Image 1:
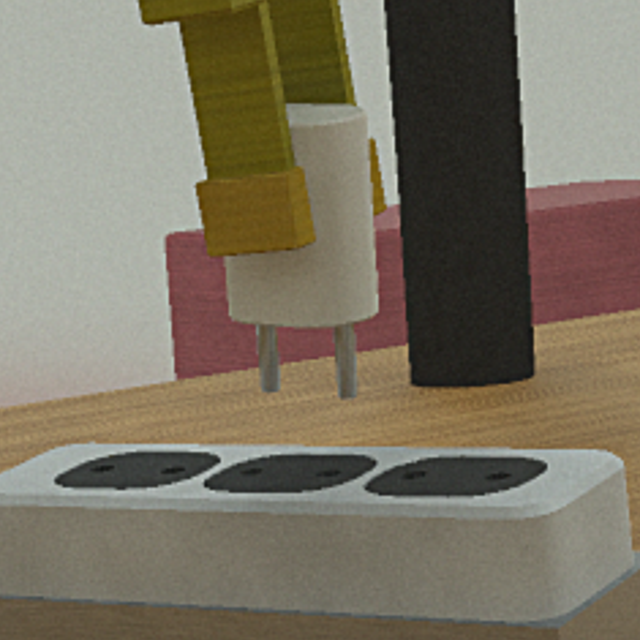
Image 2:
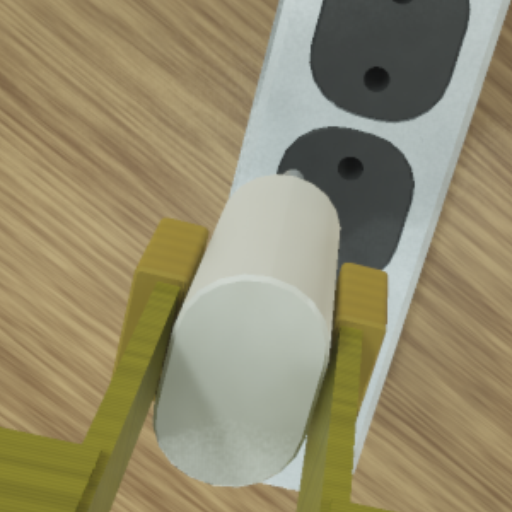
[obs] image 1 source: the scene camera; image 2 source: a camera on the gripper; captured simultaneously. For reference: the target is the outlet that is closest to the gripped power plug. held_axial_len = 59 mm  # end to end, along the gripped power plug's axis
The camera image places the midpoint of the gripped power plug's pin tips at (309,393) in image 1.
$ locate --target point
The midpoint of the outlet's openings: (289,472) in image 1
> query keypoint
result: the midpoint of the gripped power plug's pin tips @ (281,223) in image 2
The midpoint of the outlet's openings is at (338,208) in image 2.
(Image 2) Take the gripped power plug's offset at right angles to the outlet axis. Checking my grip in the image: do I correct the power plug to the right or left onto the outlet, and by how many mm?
Right, 11.0 mm

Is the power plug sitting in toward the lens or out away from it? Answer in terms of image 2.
in

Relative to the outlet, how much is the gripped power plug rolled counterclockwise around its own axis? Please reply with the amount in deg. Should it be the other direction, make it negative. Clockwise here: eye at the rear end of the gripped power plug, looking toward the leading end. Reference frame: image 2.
0

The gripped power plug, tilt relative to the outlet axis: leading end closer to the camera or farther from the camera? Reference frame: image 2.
farther
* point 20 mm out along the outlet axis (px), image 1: (277,380)
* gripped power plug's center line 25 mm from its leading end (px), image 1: (301,277)
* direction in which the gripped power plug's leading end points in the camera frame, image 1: [0.09, 0.92, 0.37]
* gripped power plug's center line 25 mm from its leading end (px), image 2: (267,278)
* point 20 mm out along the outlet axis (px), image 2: (333,252)
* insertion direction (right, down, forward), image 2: [-0.04, -0.31, 0.95]
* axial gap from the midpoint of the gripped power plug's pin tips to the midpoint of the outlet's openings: 14.1 mm
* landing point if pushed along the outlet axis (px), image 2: (288,194)
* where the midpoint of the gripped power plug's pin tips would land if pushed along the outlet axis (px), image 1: (317,458)

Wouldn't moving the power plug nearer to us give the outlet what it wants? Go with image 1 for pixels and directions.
Yes

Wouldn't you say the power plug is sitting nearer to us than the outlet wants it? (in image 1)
No

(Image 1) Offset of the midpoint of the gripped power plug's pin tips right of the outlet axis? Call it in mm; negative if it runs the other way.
+6.3
